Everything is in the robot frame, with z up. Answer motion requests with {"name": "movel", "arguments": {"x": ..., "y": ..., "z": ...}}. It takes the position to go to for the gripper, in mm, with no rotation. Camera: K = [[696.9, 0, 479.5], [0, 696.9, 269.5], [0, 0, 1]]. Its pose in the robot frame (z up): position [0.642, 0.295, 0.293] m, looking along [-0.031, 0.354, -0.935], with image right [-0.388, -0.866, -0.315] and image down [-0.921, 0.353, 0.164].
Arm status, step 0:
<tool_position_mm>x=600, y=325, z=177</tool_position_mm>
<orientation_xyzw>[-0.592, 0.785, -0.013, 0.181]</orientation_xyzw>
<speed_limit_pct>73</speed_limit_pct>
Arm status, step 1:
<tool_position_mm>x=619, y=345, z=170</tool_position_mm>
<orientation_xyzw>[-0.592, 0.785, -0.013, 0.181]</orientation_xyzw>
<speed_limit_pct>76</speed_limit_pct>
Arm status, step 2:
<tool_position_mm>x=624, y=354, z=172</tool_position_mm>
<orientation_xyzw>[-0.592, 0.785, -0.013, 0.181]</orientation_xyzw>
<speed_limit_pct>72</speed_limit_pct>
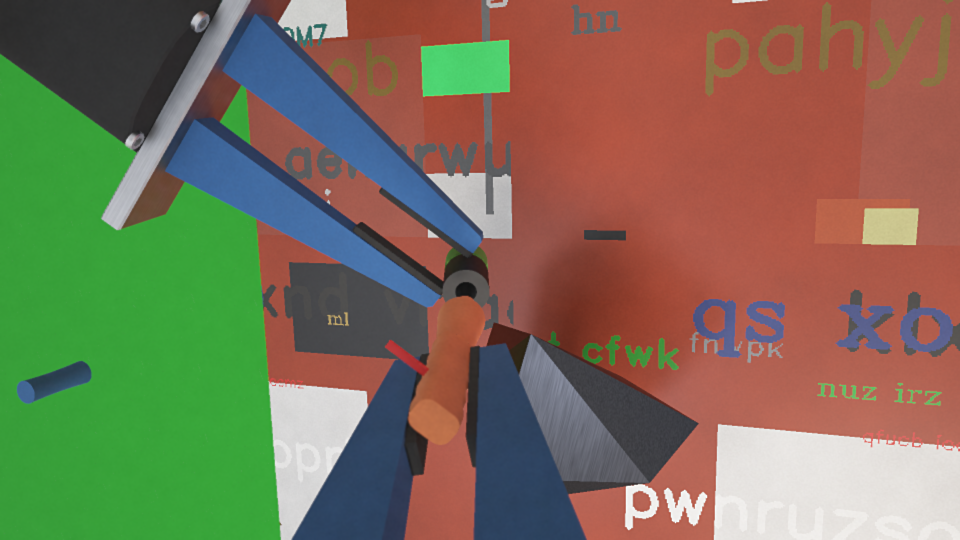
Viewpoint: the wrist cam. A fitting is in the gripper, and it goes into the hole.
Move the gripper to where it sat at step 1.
{"name": "movel", "arguments": {"x": 619, "y": 345, "z": 170}}
